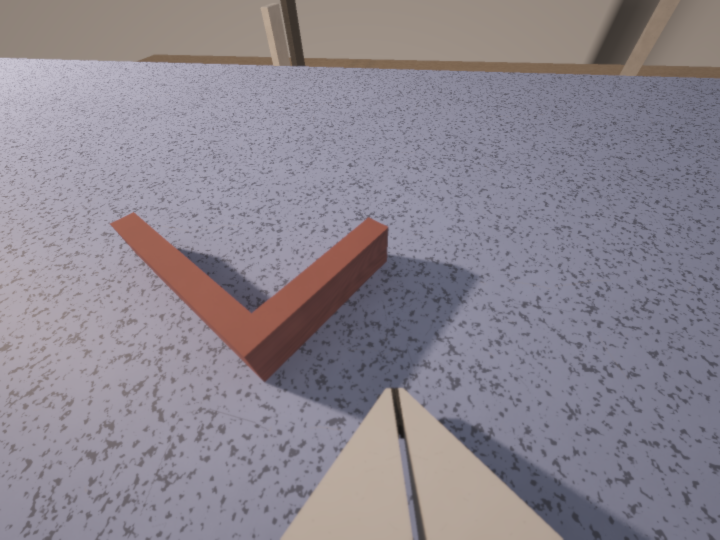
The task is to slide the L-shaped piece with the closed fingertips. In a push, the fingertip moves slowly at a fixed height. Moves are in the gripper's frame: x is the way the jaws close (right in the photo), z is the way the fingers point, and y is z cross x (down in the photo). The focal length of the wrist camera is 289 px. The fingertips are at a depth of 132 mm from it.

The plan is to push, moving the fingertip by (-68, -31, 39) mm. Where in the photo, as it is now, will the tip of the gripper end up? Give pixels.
(269, 305)

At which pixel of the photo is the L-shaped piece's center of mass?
(243, 284)

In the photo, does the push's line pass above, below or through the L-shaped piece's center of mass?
Through it

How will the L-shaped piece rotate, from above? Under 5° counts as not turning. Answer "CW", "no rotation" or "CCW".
no rotation

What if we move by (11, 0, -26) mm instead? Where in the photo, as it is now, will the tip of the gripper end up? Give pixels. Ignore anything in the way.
(431, 436)

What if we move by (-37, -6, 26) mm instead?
(321, 353)

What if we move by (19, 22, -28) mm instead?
(452, 491)

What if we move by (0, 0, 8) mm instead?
(392, 383)

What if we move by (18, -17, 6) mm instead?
(432, 351)

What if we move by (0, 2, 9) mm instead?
(392, 384)
